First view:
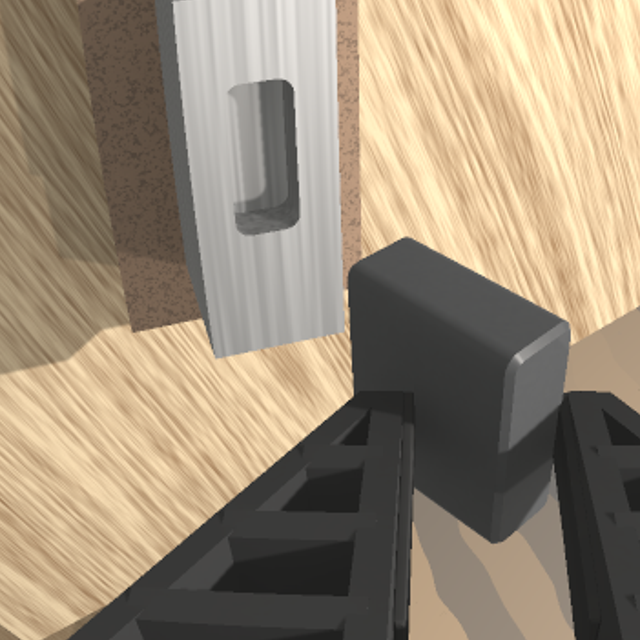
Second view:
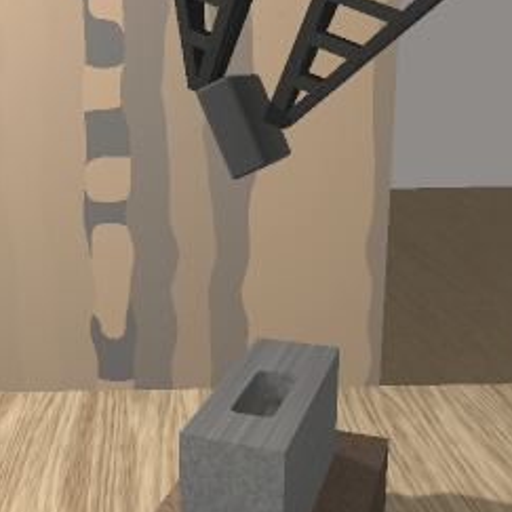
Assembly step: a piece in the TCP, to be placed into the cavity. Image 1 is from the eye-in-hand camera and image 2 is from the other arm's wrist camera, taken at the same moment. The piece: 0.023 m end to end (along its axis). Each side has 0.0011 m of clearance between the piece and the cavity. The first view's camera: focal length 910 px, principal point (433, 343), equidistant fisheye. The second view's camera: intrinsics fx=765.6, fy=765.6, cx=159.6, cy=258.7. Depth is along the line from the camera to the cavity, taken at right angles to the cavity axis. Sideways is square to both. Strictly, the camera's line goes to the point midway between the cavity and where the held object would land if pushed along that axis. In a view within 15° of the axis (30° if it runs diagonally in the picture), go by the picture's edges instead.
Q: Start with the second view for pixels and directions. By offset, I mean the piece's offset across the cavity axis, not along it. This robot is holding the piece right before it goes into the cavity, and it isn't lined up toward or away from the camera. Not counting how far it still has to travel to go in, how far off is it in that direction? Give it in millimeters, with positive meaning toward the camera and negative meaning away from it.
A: +4.6 mm

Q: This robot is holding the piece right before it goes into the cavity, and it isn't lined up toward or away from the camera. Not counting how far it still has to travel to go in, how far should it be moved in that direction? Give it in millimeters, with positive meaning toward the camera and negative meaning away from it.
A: -4.6 mm

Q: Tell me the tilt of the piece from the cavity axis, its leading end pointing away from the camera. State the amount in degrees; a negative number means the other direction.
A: -7

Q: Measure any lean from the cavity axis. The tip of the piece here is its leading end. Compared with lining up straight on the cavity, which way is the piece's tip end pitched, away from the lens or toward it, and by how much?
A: Toward the lens, 7°

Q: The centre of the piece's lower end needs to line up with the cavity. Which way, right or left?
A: Right

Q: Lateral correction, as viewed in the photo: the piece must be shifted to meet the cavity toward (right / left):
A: Right

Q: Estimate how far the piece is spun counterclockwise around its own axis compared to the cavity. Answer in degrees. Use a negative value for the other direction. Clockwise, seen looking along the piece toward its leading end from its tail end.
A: +1

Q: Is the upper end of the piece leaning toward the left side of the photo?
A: Yes
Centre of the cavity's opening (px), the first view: (263, 159)
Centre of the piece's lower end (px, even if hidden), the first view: (379, 345)
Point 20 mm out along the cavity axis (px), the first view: (290, 210)
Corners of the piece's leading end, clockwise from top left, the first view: (347, 267), (405, 237), (406, 410), (357, 443)
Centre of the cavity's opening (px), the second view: (265, 392)
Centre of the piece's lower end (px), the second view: (264, 167)
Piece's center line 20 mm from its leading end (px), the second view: (233, 94)
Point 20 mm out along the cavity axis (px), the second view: (266, 325)
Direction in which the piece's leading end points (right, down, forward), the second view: [0.40, 0.91, 0.07]
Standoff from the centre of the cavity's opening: 64.4 mm
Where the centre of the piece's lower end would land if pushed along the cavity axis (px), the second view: (261, 399)
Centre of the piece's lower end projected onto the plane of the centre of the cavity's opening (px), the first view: (261, 136)
